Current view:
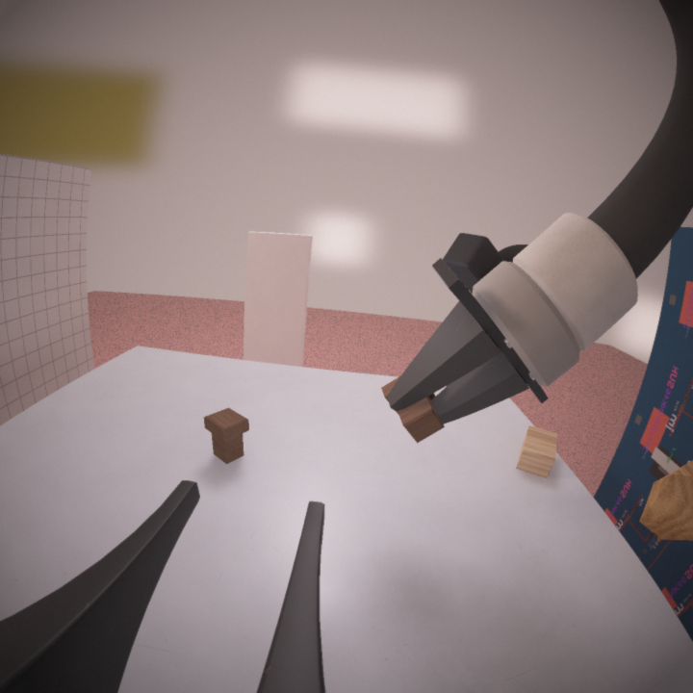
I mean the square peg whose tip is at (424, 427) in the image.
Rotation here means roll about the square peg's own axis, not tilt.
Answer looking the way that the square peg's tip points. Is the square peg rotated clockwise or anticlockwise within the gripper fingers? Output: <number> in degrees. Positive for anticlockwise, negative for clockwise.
+13

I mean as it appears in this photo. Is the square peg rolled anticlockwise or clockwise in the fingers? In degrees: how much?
clockwise, 13°
